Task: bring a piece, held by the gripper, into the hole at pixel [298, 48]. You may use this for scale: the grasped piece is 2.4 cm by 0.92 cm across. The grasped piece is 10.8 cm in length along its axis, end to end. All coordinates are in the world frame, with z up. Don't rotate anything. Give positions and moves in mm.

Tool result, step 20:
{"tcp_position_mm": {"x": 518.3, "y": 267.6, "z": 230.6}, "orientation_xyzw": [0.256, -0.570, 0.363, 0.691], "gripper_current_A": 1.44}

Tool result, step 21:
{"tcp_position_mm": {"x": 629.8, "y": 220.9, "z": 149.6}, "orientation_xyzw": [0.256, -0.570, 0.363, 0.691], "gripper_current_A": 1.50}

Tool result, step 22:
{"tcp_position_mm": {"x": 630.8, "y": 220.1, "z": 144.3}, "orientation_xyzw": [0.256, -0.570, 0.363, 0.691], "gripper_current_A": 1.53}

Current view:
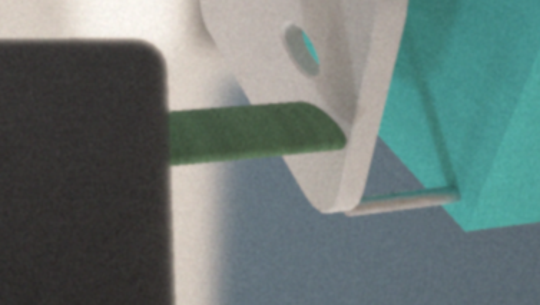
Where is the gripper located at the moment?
{"x": 630.8, "y": 220.1, "z": 144.3}
